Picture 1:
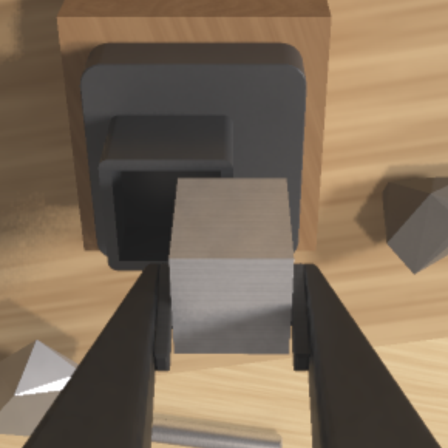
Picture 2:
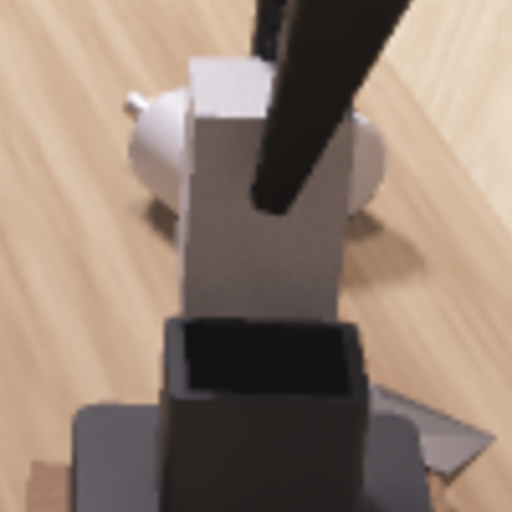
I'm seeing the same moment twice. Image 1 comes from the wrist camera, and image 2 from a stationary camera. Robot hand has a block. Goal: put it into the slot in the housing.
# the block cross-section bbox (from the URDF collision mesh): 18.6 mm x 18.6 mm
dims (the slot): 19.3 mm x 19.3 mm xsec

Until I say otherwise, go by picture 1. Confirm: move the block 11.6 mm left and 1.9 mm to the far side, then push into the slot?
Yes. It's already straight, so go ahead.
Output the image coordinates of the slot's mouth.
(168, 217)
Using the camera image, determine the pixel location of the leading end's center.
(232, 224)
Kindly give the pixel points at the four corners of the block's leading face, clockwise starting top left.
(178, 178), (286, 178), (282, 267), (181, 267)
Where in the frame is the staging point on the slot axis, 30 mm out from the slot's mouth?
(156, 320)
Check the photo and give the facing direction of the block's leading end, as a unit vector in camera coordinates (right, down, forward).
[0.00, -0.58, 0.81]
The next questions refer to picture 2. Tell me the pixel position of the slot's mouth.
(266, 359)
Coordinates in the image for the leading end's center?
(254, 287)
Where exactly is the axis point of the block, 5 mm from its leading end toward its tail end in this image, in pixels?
(258, 247)
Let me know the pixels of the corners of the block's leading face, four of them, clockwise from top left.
(175, 253), (326, 258), (336, 321), (180, 316)
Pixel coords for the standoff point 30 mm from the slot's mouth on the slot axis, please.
(287, 112)
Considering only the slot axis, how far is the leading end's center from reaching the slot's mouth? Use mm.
4.0 mm
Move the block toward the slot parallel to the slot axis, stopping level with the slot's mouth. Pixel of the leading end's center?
(252, 318)
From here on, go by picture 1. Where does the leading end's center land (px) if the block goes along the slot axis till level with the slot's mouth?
(232, 212)
